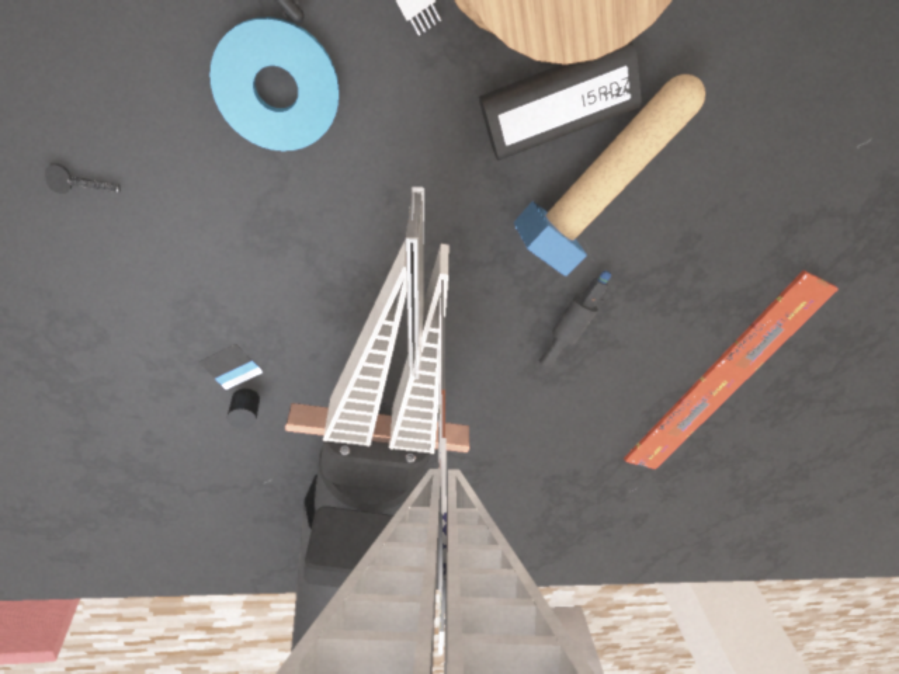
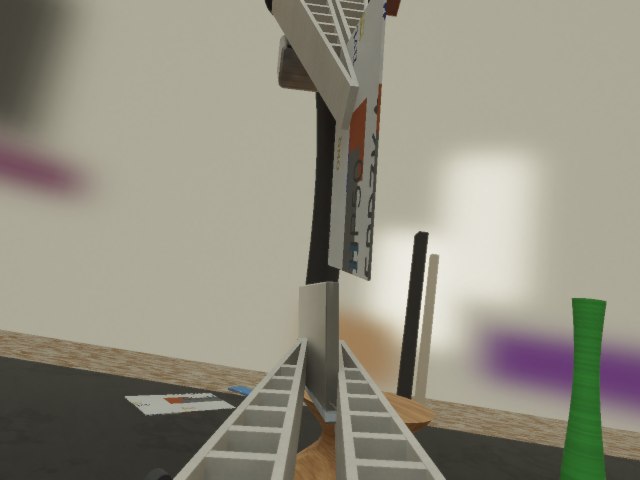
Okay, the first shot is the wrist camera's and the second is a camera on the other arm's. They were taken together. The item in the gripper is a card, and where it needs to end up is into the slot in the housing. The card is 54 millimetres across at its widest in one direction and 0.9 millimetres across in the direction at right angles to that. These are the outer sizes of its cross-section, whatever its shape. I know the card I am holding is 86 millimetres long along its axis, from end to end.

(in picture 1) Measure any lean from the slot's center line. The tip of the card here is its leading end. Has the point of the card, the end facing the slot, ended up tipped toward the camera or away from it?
Toward the camera
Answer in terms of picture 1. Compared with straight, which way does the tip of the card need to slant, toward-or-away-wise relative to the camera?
Away from the camera
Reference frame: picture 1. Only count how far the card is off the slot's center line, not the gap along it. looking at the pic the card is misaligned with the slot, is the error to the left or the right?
to the right
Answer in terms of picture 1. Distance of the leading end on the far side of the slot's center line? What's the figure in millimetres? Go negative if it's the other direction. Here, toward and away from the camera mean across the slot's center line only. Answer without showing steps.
6.5
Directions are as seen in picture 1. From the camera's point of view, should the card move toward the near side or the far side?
Toward the near side.
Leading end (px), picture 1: (440, 340)
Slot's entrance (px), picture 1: (413, 315)
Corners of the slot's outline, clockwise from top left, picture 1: (409, 245), (413, 245), (415, 374), (412, 374)
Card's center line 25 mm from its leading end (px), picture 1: (441, 401)
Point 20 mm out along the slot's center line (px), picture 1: (409, 354)
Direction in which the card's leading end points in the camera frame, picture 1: [-0.01, -0.73, 0.68]
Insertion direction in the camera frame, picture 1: [0.00, -0.61, 0.79]
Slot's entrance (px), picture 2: (315, 284)
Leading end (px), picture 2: (345, 271)
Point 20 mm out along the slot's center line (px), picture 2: (315, 229)
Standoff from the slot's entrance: 4.4 mm
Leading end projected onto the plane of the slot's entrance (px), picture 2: (345, 284)
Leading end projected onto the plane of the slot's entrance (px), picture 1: (441, 333)
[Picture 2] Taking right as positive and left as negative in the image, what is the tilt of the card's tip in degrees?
-3°
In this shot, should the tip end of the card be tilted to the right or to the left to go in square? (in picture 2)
It should be tilted to the right.
